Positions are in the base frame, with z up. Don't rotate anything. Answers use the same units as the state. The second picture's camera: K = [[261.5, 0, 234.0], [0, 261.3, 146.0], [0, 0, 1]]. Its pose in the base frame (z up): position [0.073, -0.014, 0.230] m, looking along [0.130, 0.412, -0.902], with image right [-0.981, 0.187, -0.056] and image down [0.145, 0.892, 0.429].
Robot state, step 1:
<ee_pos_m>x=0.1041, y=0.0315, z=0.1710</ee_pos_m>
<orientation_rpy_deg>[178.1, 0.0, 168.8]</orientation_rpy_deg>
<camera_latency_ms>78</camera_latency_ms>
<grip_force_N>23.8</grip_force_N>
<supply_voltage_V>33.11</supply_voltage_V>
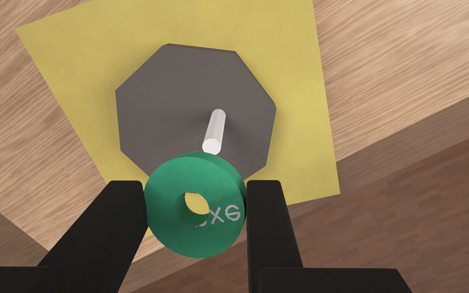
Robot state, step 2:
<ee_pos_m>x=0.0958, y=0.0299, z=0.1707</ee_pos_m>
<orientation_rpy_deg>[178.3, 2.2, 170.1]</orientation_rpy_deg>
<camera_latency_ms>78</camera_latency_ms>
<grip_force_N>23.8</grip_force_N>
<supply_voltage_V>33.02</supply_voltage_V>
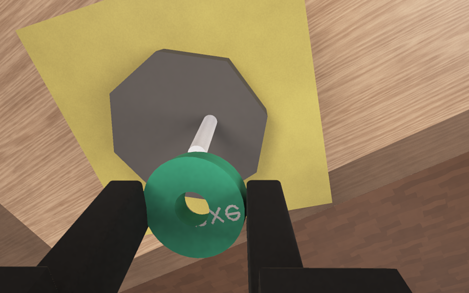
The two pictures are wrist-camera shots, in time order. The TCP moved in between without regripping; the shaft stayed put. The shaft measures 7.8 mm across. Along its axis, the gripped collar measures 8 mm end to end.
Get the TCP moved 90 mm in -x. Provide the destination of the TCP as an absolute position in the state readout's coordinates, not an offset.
x=0.0058, y=0.0299, z=0.1707
